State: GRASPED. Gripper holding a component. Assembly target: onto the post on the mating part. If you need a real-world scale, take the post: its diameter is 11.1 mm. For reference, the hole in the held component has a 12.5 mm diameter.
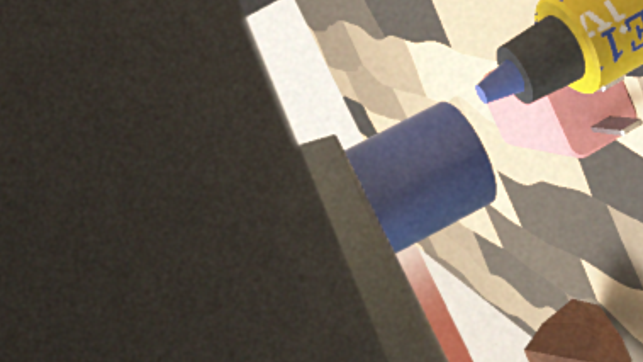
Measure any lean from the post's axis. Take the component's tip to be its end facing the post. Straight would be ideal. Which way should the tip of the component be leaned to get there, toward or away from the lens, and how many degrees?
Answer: Toward the lens, 2°

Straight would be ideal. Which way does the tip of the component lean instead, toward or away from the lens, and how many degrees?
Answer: Away from the lens, 2°

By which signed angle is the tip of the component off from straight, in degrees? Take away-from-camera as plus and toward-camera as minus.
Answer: +2°

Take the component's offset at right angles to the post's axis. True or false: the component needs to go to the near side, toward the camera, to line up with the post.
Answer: False

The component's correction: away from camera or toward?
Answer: Away from the camera.

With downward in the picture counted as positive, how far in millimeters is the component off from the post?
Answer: +6 mm

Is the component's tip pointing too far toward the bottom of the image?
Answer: Yes

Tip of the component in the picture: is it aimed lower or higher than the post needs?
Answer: lower

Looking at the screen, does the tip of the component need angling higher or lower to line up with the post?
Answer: Higher
